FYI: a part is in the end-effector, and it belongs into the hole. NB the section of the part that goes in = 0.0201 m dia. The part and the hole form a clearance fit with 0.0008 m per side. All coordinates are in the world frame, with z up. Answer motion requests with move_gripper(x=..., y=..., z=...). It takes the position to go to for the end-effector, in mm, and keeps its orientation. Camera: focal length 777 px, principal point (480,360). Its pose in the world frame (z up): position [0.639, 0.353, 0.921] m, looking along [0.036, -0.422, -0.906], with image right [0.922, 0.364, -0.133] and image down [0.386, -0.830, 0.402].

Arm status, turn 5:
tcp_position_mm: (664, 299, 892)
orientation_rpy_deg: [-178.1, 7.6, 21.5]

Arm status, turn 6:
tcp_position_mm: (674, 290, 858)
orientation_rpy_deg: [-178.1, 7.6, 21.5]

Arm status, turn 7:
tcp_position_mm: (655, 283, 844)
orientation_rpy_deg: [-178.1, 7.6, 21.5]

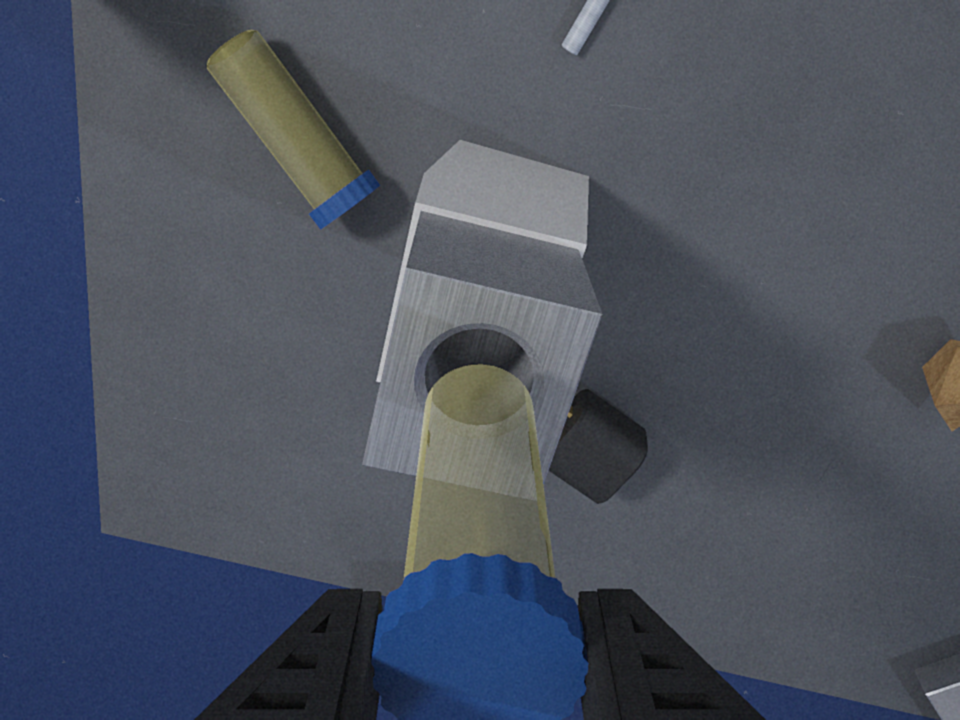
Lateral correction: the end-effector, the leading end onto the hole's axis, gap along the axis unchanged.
move_gripper(x=655, y=284, z=844)

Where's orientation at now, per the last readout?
[-178.1, 7.6, 21.5]

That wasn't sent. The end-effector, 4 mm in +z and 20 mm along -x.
move_gripper(x=635, y=283, z=848)

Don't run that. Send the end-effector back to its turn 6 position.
move_gripper(x=674, y=290, z=858)
